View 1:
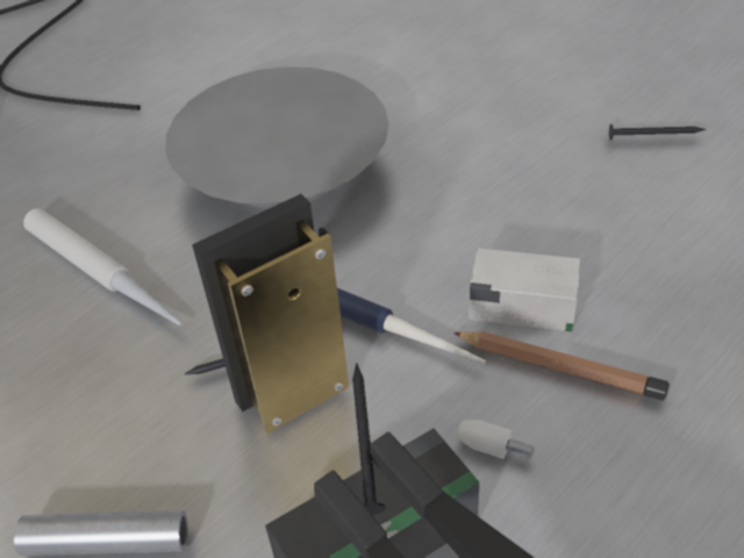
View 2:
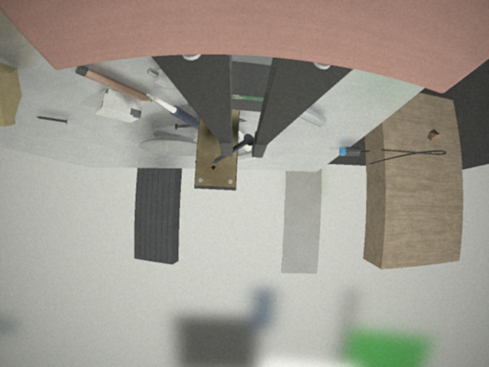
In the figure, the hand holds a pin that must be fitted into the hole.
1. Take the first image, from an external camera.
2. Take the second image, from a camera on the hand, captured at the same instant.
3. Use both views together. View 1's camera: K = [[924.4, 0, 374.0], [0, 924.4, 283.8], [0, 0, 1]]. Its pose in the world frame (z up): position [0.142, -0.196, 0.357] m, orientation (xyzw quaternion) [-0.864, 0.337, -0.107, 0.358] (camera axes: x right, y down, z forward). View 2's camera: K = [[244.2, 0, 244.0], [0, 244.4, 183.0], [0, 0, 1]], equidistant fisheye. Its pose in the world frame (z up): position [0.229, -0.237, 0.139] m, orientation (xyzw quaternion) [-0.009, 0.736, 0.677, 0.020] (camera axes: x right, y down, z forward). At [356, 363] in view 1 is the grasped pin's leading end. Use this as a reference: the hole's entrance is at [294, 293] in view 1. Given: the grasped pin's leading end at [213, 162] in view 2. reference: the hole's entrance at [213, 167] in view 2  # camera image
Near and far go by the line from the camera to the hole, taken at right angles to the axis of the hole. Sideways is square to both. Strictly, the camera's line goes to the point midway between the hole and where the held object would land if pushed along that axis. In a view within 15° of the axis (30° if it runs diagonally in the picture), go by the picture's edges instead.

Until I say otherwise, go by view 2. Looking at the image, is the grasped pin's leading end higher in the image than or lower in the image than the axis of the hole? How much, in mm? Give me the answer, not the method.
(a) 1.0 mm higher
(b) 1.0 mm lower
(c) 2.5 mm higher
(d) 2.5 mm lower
d

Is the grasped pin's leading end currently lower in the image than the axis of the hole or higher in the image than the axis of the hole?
Lower

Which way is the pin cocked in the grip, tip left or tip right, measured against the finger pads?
Left

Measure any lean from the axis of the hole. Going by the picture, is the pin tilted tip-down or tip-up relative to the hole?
tip-down

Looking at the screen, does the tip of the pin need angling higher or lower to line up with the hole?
Higher

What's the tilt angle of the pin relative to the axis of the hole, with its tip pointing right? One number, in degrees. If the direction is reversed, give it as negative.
-29
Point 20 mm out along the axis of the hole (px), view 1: [321, 325]
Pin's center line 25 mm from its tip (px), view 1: [363, 429]
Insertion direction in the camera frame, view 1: [-0.56, -0.58, 0.60]
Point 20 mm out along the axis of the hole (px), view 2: [213, 164]
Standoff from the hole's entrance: 44.1 mm
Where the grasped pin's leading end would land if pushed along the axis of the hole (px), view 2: [213, 169]
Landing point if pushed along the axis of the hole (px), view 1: [292, 289]

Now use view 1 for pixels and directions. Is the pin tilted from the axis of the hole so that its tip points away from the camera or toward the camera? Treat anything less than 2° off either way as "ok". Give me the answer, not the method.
ok
